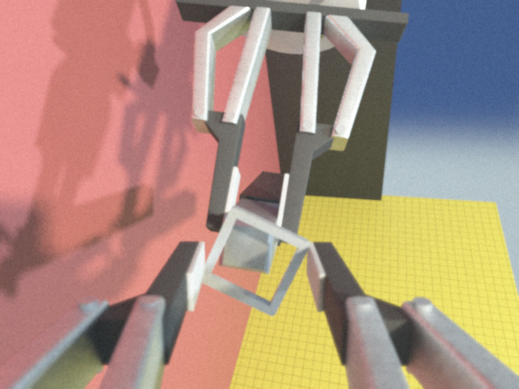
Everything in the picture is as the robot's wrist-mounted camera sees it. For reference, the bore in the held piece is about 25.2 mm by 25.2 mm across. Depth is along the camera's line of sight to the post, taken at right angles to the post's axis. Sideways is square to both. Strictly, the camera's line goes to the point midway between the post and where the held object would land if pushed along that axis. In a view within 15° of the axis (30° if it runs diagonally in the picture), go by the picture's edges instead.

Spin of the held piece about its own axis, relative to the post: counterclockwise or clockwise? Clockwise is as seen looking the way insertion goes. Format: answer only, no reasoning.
clockwise

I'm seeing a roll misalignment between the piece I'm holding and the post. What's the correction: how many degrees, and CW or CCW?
18° CCW

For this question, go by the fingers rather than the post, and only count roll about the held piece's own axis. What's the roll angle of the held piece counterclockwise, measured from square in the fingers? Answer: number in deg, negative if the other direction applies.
-24

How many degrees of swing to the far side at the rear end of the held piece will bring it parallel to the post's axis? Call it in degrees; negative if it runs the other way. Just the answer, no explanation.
+1

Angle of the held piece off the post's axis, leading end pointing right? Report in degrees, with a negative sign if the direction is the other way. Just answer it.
-1

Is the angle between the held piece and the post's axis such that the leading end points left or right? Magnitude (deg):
left, 1 degree
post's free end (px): (245, 247)
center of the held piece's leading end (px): (254, 258)
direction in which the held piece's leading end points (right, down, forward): [0.10, -0.17, 0.98]
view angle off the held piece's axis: 20 degrees
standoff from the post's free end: 12.4 mm
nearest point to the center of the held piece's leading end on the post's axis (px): (240, 257)
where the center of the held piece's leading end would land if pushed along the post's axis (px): (258, 248)
